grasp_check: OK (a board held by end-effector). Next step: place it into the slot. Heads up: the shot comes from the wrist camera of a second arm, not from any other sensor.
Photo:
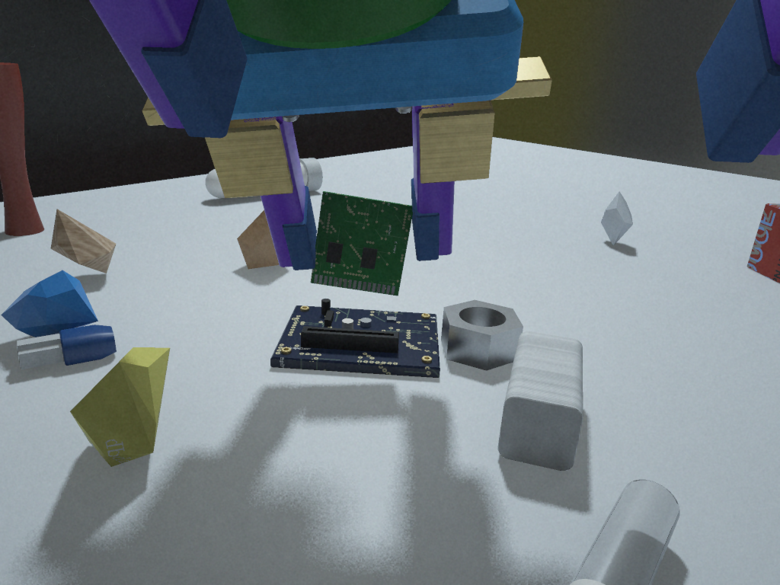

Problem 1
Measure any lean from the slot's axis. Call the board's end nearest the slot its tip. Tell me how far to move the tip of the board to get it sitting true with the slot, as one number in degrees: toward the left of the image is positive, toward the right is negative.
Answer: -7°
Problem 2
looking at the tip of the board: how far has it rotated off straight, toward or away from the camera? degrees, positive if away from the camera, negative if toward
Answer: -7°
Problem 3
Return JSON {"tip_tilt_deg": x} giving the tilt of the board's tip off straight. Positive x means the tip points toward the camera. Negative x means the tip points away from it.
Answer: {"tip_tilt_deg": 7}
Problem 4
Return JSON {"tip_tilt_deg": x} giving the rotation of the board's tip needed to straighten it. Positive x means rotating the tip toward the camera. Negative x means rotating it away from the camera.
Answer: {"tip_tilt_deg": -7}
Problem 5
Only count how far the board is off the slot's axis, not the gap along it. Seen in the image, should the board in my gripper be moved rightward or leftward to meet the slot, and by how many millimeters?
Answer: Leftward, 1 mm
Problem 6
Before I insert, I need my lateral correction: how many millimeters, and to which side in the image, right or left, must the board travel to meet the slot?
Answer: 1 mm, left
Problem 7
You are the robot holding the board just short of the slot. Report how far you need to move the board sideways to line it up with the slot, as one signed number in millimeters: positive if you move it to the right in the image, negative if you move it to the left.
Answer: -1 mm
